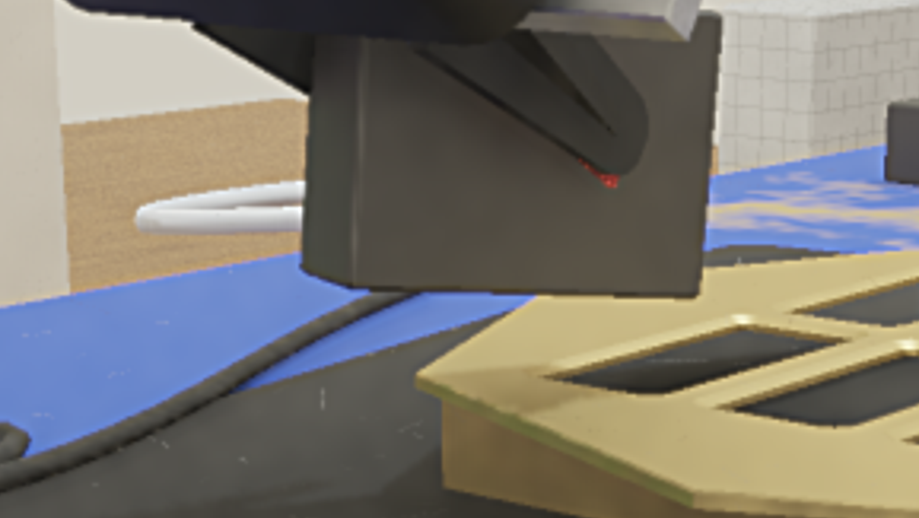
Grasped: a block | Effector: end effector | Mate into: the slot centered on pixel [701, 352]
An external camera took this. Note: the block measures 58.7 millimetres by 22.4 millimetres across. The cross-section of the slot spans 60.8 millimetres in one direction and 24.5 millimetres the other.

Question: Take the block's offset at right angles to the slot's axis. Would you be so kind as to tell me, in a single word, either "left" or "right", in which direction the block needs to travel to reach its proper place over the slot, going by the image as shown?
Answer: right
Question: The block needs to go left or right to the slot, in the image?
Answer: Right
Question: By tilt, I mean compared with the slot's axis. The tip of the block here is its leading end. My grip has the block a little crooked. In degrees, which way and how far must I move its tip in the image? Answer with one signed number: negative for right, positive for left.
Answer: -4°
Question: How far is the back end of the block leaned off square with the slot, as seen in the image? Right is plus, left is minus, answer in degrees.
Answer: 4°
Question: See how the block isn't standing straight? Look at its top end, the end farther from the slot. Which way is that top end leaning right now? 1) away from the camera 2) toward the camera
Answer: 1
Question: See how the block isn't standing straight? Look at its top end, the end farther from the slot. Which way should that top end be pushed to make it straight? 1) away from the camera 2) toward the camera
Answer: 2
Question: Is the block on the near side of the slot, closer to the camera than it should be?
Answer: Yes
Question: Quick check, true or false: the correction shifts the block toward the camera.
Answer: False
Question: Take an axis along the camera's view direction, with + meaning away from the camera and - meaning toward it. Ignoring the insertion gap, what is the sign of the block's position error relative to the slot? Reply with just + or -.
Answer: -
